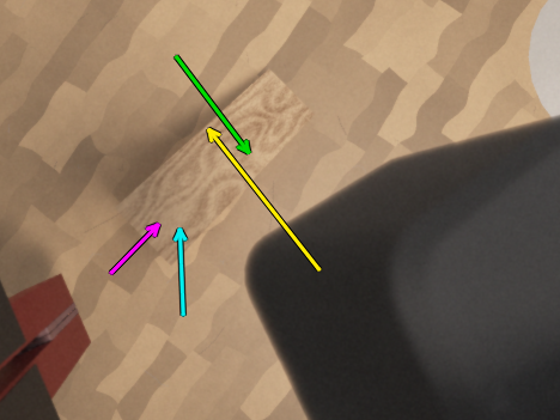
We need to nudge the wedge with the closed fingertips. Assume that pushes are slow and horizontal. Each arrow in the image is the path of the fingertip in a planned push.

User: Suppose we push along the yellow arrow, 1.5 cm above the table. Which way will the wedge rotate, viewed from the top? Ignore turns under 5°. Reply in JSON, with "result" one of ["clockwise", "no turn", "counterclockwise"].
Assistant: {"result": "counterclockwise"}
